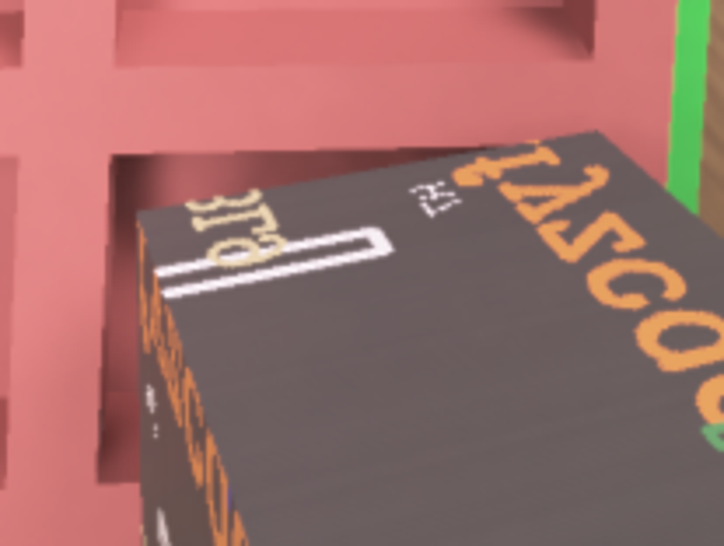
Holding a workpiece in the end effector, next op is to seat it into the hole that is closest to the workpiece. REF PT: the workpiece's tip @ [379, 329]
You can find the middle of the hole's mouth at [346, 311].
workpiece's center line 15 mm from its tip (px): [447, 442]
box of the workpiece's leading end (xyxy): [144, 137, 592, 543]
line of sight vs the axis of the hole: 32 degrees
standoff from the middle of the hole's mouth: 0.62 cm
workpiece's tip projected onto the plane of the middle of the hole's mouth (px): [372, 282]

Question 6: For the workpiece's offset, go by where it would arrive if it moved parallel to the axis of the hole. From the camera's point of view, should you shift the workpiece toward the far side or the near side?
The far side

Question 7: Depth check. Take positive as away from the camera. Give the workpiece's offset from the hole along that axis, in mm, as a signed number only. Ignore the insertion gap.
-1.8

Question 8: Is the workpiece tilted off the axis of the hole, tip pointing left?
yes

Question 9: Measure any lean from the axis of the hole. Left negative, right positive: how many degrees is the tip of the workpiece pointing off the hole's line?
-12°

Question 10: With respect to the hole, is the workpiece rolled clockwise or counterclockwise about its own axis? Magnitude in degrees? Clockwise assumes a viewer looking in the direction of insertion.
3 degrees counterclockwise

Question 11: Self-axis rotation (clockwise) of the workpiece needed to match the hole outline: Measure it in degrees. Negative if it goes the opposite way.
+3

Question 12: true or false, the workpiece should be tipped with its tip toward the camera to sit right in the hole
true

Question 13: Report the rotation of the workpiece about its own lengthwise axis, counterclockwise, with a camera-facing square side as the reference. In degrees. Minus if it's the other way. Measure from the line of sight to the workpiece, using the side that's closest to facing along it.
-28
